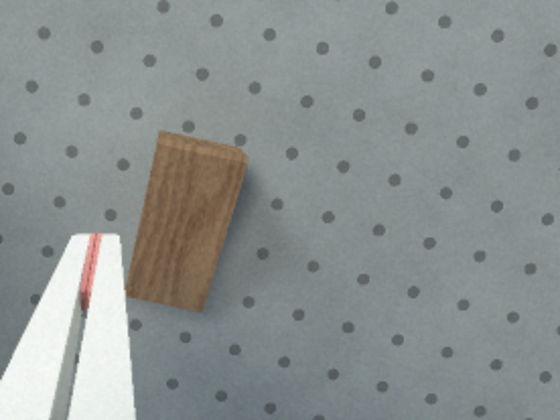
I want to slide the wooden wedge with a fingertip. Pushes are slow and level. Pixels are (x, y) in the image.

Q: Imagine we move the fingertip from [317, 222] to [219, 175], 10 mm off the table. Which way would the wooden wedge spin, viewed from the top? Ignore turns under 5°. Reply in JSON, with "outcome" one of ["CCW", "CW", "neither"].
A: {"outcome": "CCW"}

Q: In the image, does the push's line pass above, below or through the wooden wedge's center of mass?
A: Above it

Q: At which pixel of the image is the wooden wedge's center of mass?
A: [186, 205]
